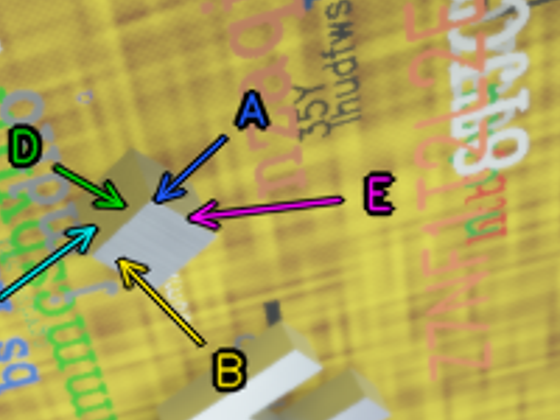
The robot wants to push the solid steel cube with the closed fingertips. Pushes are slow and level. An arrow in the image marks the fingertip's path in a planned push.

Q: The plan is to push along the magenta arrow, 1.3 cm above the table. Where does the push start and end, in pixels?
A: From [340, 199] to [192, 217]

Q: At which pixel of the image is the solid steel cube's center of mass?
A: [142, 219]

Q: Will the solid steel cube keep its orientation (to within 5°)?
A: Yes
